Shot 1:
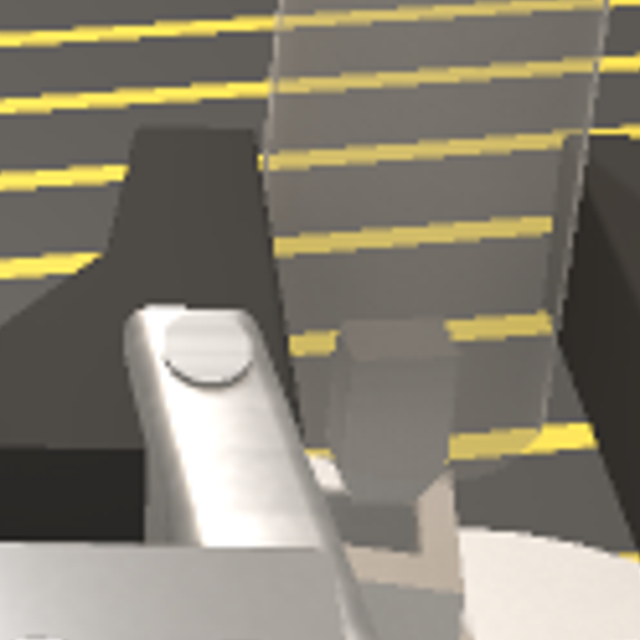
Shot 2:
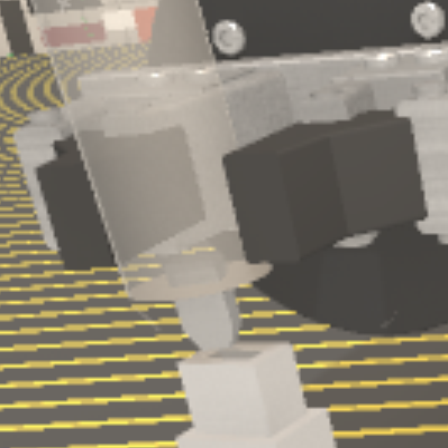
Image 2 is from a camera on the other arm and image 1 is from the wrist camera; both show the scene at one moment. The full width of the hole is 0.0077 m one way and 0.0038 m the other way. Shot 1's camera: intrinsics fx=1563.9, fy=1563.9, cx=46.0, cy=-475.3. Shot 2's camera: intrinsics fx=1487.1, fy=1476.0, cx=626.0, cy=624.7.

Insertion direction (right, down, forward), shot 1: [-0.01, 0.96, 0.28]
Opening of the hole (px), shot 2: (234, 353)
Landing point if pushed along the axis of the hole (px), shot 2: (221, 355)
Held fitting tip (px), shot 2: (219, 346)

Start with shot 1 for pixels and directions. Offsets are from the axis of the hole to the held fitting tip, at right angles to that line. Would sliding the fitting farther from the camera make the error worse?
Yes

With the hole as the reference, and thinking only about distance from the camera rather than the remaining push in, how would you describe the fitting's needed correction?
Closer to the camera
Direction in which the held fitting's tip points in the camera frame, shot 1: [-0.04, 0.96, 0.26]
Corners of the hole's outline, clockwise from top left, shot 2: (203, 357), (220, 348), (265, 349), (249, 358)
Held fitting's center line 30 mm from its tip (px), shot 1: (428, 101)
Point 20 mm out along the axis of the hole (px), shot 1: (379, 271)
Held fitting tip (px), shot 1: (380, 490)
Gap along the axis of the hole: 1.3 mm

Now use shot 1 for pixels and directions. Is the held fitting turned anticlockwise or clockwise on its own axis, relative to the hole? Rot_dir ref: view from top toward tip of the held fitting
Anticlockwise

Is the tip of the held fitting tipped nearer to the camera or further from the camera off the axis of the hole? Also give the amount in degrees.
Nearer, 2°

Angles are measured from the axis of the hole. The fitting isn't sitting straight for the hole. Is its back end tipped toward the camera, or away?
Away

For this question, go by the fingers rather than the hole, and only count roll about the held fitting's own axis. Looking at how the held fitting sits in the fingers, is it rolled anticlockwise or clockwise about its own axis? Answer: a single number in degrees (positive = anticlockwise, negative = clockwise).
7
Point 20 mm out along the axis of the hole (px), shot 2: (198, 207)
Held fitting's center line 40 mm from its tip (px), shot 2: (126, 39)
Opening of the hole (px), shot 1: (359, 518)
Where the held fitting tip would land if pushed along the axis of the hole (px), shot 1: (379, 505)
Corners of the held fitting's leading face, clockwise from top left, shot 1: (345, 479), (406, 476), (415, 501), (354, 504)

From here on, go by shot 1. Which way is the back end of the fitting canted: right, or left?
It's canted right.

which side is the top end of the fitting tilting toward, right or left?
right

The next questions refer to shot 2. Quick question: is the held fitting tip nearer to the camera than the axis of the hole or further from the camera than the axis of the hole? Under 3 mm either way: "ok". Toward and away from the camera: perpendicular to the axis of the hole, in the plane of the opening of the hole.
ok
